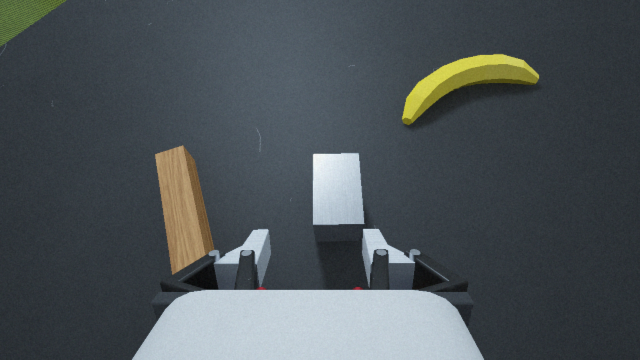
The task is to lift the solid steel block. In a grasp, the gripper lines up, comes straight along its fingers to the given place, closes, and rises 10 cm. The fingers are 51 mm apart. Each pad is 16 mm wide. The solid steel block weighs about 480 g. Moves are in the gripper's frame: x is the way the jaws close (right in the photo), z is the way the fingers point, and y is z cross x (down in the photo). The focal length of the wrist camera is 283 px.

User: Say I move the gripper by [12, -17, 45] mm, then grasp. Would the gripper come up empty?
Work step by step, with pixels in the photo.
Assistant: Open fingertips: [297, 183] and [372, 182]
Their height above the table: 36 mm
Way in: clear.
The fingers overlap it by 12 mm from their tips.
Width at the pads: 31 mm
Once gripped, the pads press on it head-on.
Weight: about 480 g
Center of mass: [336, 198]
The pads can hold that.
Answer: No

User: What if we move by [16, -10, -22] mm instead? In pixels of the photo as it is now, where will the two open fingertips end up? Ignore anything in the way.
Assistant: [292, 251] and [403, 250]

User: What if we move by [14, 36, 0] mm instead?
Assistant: [297, 293] and [383, 293]
